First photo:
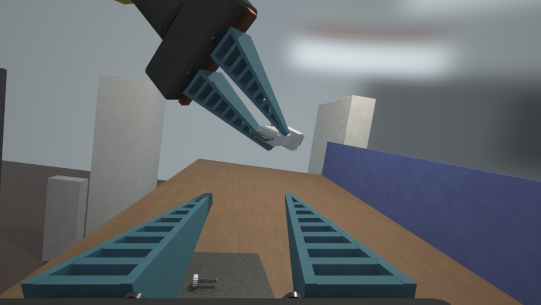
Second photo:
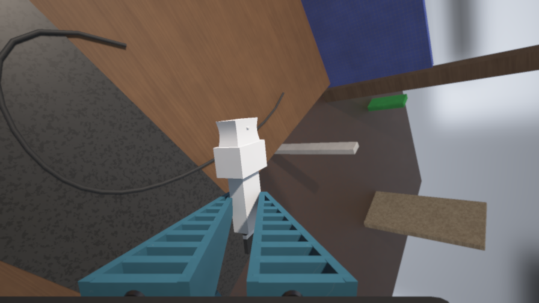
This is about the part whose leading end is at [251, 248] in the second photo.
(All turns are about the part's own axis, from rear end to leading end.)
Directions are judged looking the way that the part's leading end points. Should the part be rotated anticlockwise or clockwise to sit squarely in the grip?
Anticlockwise
